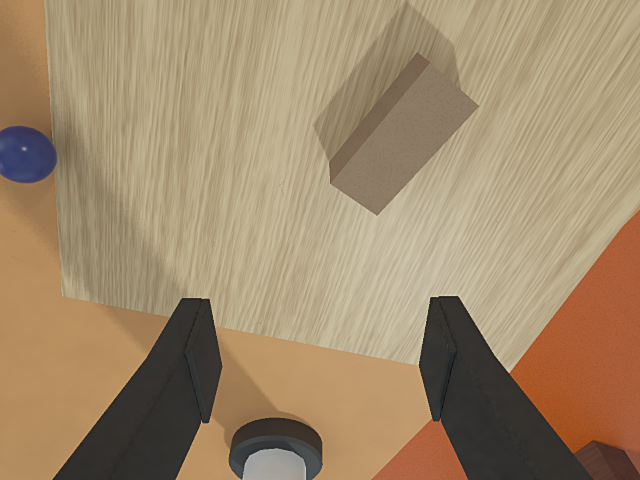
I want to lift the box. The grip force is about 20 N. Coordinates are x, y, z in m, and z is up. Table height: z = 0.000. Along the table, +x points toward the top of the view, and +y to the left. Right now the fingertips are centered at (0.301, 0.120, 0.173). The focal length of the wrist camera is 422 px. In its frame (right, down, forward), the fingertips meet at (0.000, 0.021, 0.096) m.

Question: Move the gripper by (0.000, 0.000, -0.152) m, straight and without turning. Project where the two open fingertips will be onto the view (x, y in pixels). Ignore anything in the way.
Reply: (274, 126) and (363, 125)

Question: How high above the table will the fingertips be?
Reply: 0.021 m

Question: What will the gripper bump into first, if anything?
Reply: The box
